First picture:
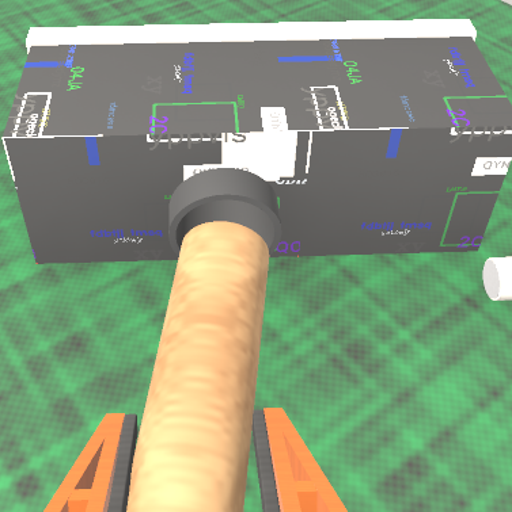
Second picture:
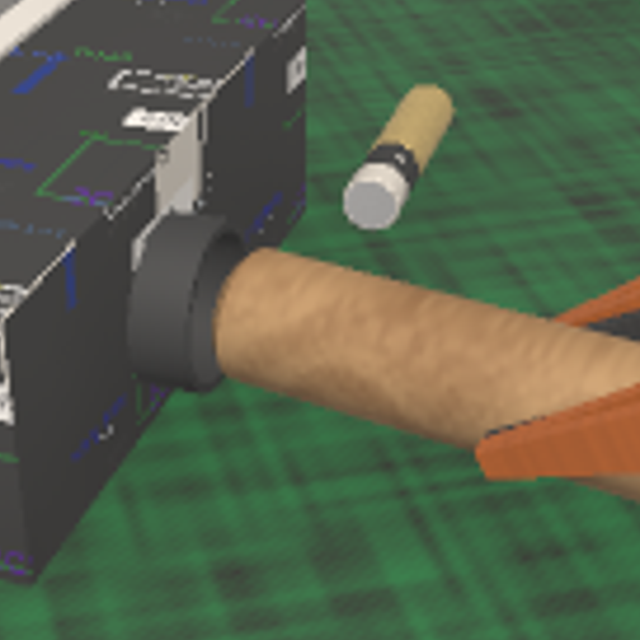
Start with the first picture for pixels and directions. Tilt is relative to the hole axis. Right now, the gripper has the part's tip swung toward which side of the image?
Right
